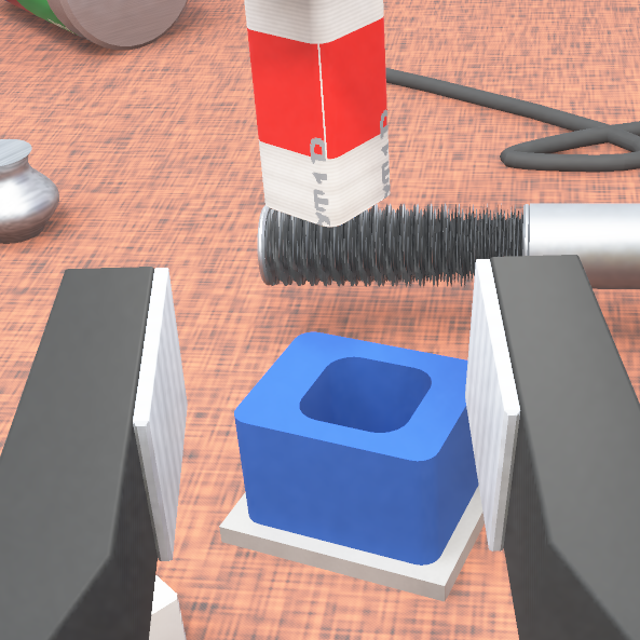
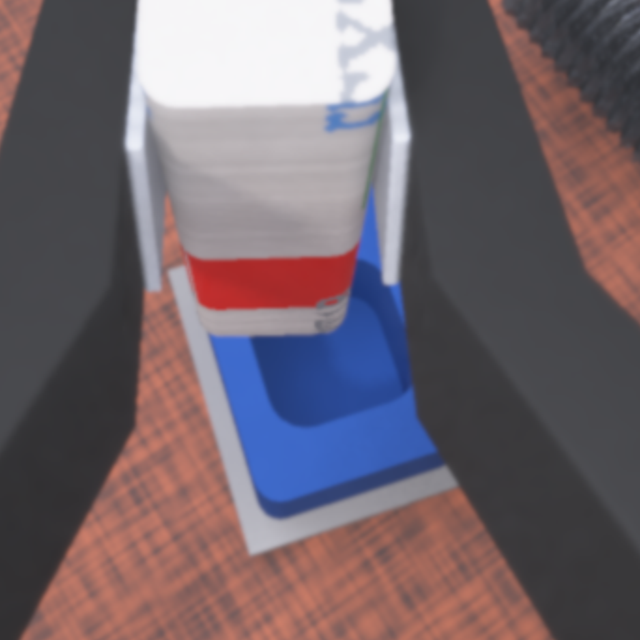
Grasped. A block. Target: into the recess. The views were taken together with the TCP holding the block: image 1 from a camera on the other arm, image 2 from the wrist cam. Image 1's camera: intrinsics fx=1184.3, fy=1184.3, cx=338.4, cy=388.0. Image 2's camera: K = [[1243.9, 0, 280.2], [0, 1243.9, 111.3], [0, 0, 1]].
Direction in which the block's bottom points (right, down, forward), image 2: [0.00, 0.39, 0.92]
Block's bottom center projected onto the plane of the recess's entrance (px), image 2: (272, 353)
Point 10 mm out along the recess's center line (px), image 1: (363, 348)
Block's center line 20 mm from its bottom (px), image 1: (319, 78)
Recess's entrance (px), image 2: (329, 340)
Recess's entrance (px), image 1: (366, 393)
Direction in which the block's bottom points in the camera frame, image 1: [0.06, 0.81, 0.58]
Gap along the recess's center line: 43.8 mm

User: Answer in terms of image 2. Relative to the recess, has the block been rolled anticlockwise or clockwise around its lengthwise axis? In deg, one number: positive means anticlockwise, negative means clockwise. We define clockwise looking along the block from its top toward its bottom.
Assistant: -16

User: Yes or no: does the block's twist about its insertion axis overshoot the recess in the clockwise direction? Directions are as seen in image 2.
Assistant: Yes
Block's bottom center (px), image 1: (327, 198)
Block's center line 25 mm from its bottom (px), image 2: (268, 184)
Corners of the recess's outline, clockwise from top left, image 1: (337, 352), (440, 372), (397, 438), (289, 414)
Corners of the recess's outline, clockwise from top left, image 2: (235, 292), (376, 248), (427, 390), (280, 438)
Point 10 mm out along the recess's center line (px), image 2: (332, 323)
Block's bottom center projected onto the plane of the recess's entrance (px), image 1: (344, 417)
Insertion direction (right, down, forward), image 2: [0.00, 0.40, 0.92]

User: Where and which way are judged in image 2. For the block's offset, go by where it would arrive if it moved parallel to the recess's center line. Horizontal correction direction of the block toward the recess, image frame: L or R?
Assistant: R

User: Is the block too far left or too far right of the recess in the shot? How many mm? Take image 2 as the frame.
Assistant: Left, 8.0 mm
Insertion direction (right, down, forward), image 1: [0.07, 0.82, 0.57]

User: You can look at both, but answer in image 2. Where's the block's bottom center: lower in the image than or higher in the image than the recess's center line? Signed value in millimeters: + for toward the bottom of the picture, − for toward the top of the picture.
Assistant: 1.8

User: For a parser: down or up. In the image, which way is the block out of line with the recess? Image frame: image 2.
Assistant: down
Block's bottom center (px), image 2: (270, 263)

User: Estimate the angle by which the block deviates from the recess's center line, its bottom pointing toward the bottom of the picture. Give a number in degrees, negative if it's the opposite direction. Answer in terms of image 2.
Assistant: 0
